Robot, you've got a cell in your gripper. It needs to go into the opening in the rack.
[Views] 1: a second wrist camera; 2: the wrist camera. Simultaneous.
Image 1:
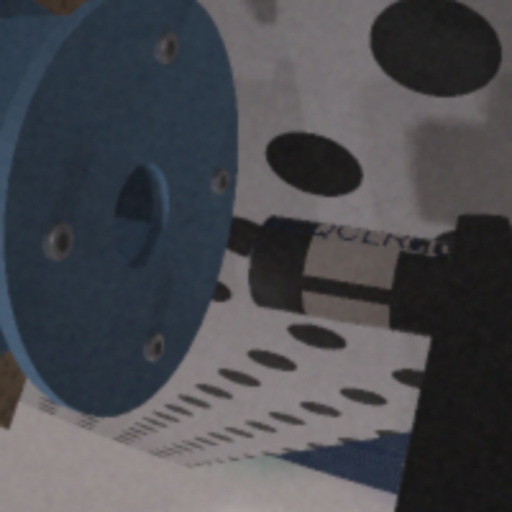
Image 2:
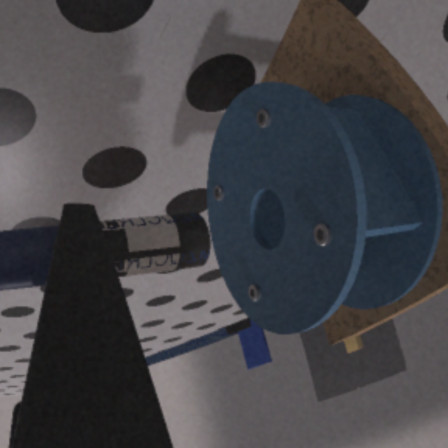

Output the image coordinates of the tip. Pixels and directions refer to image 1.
(264, 260)
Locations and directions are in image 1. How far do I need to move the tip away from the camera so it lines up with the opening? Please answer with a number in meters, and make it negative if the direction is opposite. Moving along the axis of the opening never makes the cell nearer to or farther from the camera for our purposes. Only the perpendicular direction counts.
0.0013
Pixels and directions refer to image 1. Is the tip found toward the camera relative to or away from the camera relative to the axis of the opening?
Toward
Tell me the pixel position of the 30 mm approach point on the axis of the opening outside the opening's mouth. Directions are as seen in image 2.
(136, 231)
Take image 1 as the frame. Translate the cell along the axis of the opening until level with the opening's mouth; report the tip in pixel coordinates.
(133, 238)
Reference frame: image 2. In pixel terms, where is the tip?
(199, 239)
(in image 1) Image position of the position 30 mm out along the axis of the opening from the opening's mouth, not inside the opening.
(373, 253)
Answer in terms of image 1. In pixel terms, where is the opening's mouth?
(142, 216)
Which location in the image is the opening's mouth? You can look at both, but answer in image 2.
(266, 219)
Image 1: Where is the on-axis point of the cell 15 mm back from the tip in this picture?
(392, 282)
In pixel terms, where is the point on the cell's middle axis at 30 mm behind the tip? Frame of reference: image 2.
(43, 256)
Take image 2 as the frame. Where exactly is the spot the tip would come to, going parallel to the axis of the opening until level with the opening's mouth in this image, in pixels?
(272, 231)
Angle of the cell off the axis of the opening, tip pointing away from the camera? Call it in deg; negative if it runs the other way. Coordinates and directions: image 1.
0
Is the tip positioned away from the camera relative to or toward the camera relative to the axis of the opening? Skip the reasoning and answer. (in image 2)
Toward
